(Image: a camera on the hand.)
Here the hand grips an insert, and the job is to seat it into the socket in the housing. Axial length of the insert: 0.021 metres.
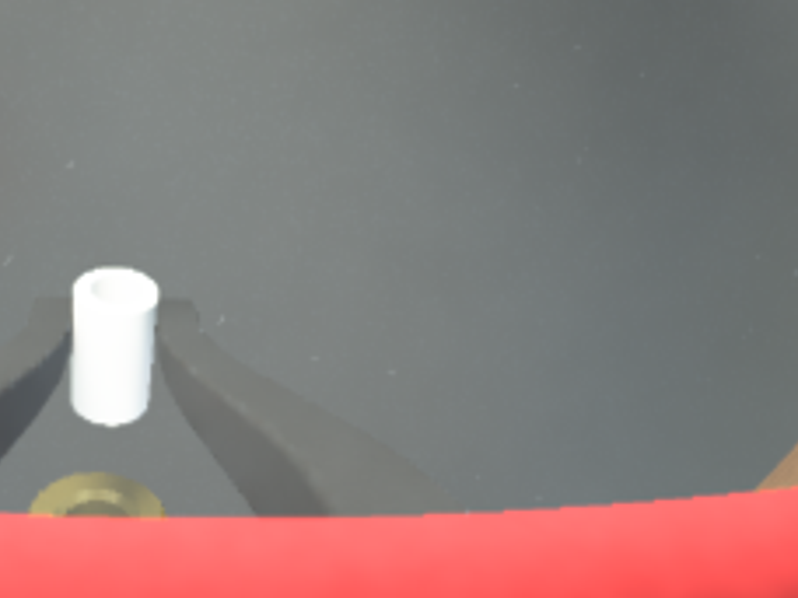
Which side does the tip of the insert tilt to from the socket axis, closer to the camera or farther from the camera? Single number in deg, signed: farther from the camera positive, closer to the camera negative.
2
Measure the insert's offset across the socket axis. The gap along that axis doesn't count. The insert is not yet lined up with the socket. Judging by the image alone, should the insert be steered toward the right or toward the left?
Toward the left
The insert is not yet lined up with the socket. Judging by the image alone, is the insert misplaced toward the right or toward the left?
Toward the right
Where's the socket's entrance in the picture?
[97, 518]
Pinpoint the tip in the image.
[109, 399]
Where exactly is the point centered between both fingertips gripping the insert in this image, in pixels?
[114, 307]
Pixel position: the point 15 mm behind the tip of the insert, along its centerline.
[114, 322]
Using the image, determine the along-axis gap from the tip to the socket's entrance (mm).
26
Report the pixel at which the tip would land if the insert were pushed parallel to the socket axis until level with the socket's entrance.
[107, 512]
